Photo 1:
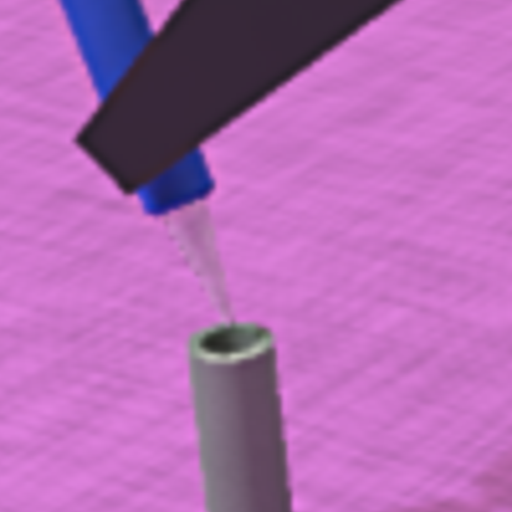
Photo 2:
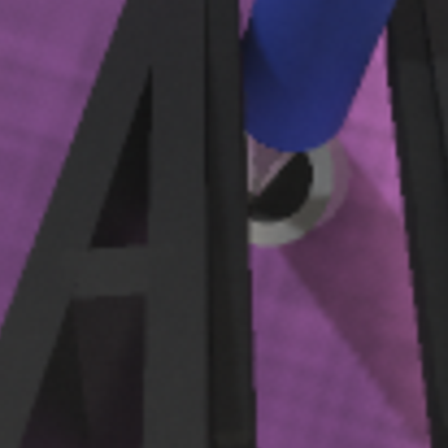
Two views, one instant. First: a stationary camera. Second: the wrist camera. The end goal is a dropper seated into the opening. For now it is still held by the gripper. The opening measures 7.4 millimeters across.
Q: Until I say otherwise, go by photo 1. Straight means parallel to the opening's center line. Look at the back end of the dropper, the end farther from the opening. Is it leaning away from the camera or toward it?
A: Away
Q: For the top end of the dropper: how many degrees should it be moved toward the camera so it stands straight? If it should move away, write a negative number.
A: +23.6°
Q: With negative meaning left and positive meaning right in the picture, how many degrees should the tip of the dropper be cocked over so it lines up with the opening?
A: -15.4°
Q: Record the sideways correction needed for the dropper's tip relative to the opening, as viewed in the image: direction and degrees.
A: Left, 15.4°
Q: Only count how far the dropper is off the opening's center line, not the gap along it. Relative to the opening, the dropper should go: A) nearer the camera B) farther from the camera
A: B
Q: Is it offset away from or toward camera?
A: Toward
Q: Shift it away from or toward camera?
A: Away
